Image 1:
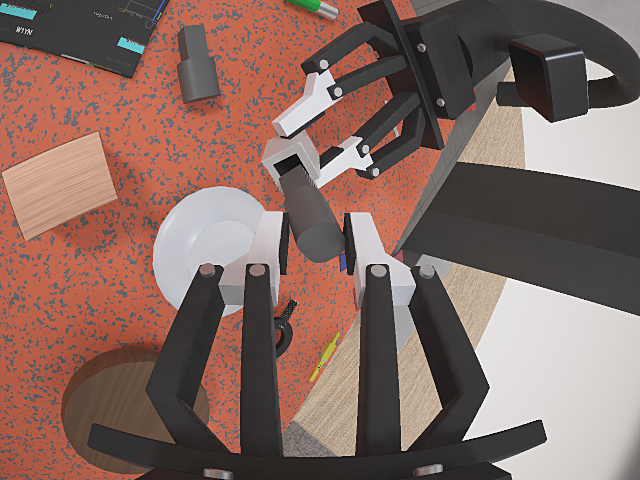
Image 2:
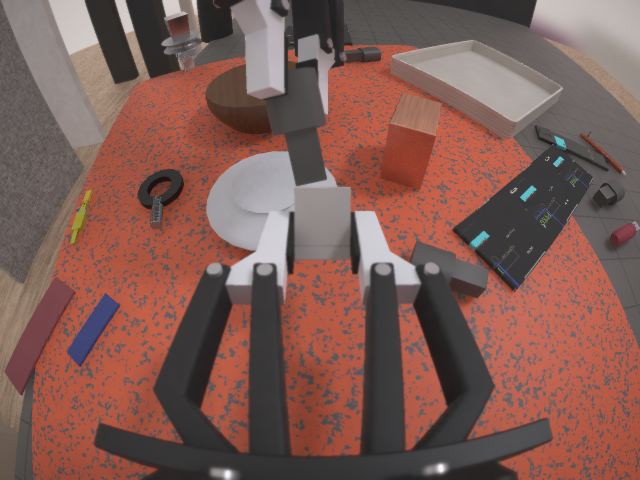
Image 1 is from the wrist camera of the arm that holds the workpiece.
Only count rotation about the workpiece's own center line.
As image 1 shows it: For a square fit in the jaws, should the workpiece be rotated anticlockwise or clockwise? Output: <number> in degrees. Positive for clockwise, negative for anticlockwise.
29.9
